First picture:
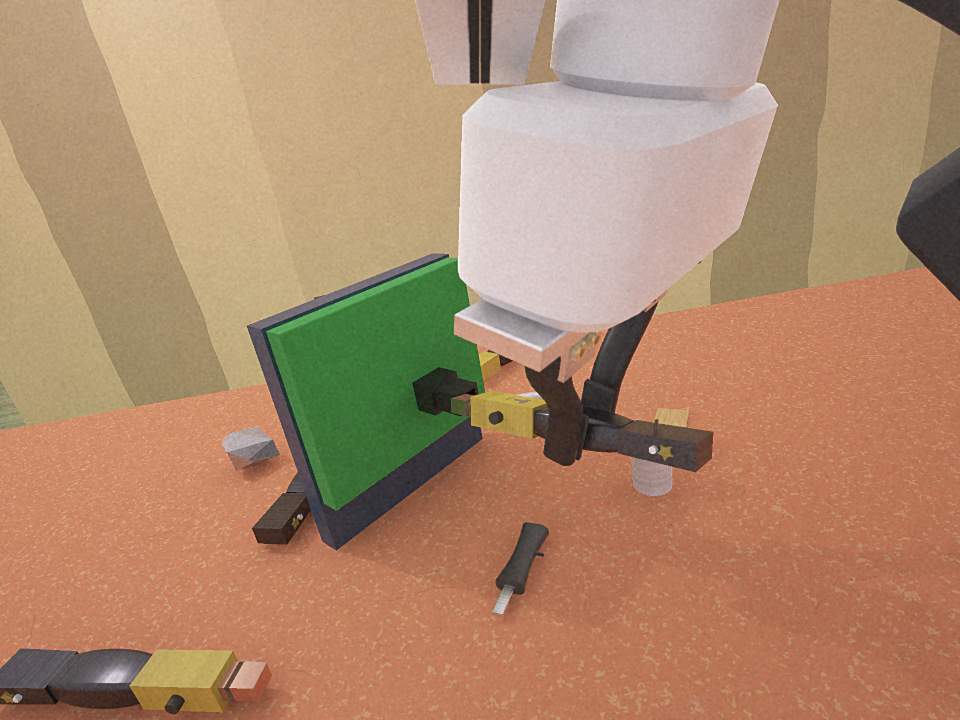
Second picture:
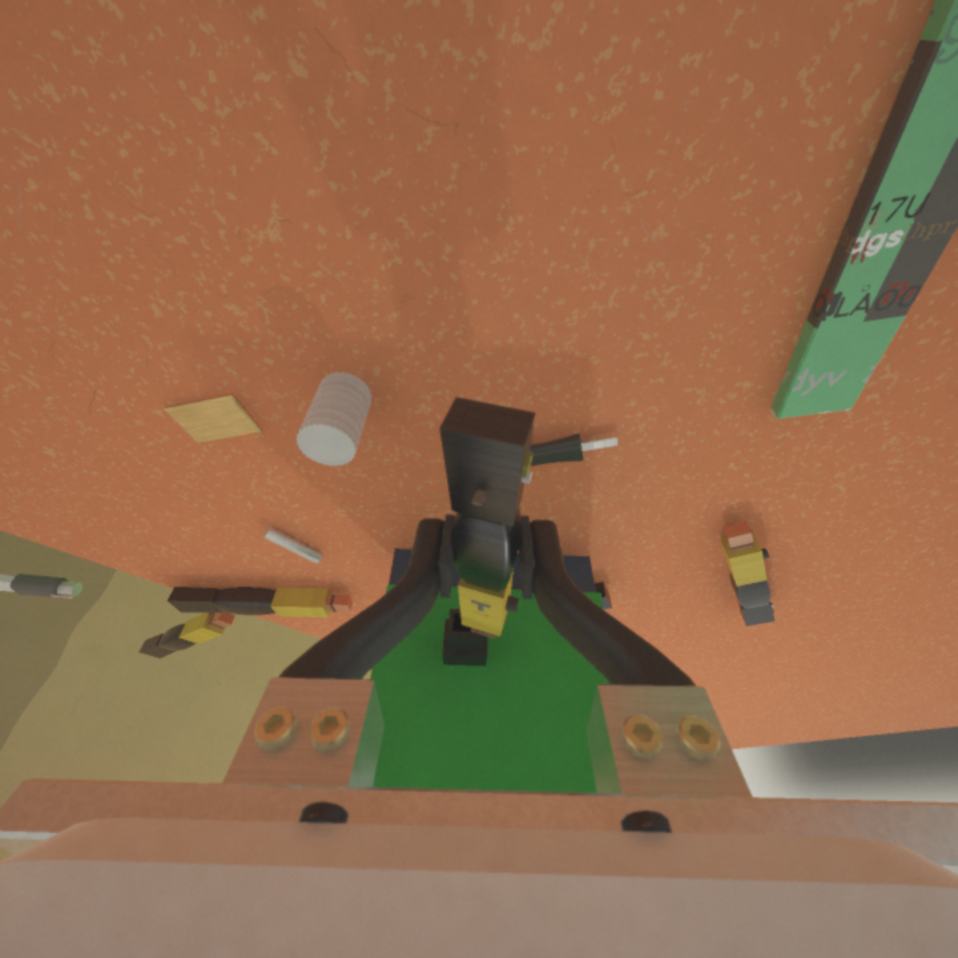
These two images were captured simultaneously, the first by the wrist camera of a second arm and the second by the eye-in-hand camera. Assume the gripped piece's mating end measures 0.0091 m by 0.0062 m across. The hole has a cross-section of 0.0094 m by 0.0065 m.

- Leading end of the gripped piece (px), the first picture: (458,403)
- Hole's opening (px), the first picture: (468,399)
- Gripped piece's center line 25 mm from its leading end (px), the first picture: (506,412)
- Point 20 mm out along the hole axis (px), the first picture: (505,409)
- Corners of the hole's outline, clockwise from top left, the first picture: (460,397), (474,387), (477,401), (462,411)
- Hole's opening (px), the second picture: (466,622)
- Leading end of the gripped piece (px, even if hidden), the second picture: (485,627)
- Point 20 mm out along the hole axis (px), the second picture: (467,597)
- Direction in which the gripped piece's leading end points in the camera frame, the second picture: [0.01, 0.64, 0.77]
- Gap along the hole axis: 1 mm
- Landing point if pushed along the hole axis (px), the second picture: (485,628)
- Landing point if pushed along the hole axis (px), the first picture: (456,402)
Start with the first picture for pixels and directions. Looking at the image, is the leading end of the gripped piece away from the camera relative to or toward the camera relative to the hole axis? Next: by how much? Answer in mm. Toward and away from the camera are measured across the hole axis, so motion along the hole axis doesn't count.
Toward, 7 mm
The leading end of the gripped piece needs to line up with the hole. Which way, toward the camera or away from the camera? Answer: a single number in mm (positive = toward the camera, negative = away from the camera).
-7
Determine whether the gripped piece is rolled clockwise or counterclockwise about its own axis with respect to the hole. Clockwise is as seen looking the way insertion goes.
Clockwise
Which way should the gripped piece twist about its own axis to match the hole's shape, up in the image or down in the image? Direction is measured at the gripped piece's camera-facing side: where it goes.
Down
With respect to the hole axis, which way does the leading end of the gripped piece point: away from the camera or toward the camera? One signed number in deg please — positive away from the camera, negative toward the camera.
-1
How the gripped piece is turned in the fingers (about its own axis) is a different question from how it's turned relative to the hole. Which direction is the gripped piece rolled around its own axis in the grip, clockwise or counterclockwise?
Clockwise
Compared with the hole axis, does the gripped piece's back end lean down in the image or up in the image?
Up
